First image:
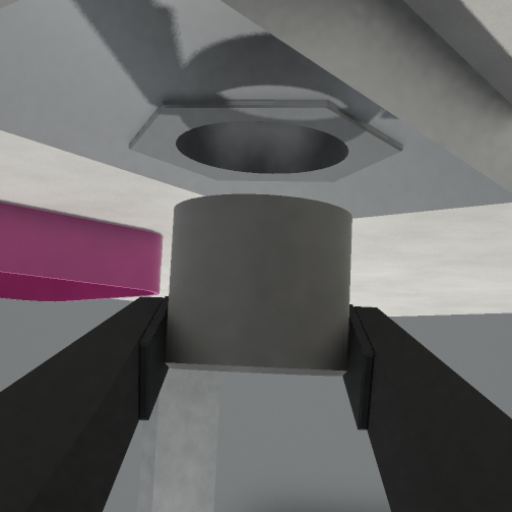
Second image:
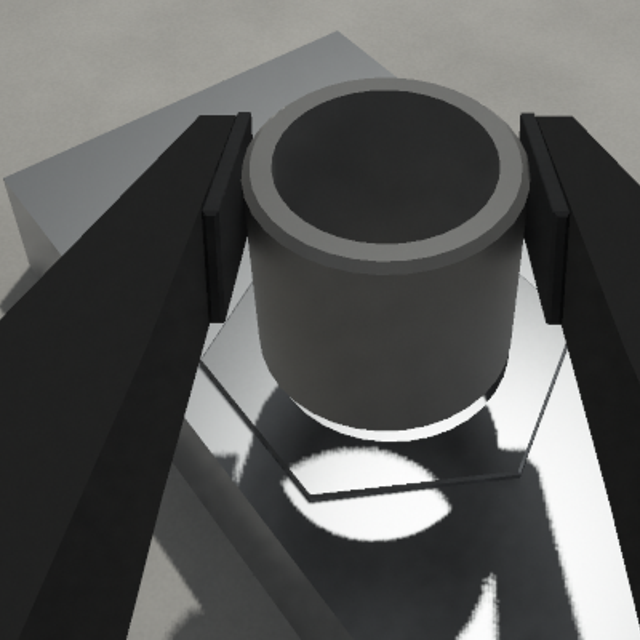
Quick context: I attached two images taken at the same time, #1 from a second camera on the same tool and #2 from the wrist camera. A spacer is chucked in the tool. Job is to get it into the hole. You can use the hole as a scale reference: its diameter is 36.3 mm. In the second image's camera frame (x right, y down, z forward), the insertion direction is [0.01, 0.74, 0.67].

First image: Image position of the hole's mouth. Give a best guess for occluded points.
(262, 150)
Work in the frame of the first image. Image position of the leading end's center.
(263, 215)
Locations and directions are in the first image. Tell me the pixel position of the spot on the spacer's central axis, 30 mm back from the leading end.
(255, 371)
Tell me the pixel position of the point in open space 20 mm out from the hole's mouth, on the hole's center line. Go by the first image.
(257, 244)
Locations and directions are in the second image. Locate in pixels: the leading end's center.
(385, 324)
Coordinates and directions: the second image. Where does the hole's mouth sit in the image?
(390, 340)
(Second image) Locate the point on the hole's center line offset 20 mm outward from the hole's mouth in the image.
(390, 250)
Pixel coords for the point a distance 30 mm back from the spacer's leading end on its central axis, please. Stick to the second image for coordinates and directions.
(385, 162)
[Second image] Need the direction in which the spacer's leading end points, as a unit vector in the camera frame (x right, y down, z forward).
[0.01, 0.74, 0.67]
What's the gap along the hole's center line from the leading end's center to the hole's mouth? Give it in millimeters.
16.1 mm
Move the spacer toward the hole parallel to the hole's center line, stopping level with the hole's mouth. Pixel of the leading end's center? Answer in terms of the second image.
(385, 395)
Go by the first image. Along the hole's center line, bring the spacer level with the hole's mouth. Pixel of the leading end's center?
(266, 135)
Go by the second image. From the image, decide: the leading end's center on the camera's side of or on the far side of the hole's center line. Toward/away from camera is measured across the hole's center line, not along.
camera's side
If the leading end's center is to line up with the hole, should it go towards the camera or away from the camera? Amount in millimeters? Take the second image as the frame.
away, 10.3 mm
